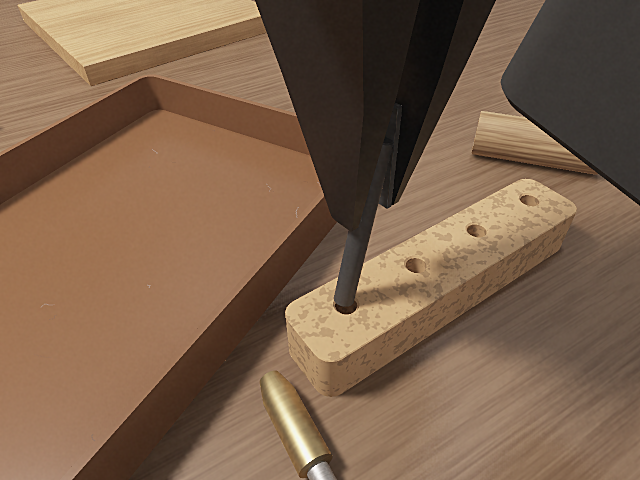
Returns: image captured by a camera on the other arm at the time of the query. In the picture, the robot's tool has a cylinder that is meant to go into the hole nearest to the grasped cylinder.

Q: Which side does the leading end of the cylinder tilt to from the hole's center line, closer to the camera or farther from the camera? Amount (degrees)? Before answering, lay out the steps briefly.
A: Leading end at (343, 300)
30 mm back along its center line: (362, 220)
If it were straight, that would be at (345, 230)
The difference has a component of 13.0 px farther from the camera
At about 2.41 px/mm, that's 13.0 / 2.41 = 5.4 mm
Its back end leans asin(5.4 / 30) = 10° that way, so its leading end points closer to the camera
Answer: Closer, 10°
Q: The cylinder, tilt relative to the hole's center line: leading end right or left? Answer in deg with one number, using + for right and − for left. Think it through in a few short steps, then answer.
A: Leading end at (343, 300)
30 mm back along its center line: (362, 220)
If it were straight, that would be at (345, 230)
The difference has a component of 16.8 px right
At about 3.61 px/mm, that's 16.8 / 3.61 = 4.7 mm
Its back end leans asin(4.7 / 30) = 9° that way, so its leading end points left
Answer: -9
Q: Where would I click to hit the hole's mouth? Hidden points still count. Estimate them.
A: (346, 304)
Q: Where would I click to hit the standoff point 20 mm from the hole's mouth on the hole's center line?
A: (347, 260)
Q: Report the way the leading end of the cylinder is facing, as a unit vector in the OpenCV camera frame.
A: [-0.15, 0.82, 0.55]
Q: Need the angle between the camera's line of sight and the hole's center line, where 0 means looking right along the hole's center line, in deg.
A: 39°
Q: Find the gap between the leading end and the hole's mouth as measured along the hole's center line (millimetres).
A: 0.8 mm
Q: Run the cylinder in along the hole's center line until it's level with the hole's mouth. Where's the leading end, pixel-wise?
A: (343, 302)
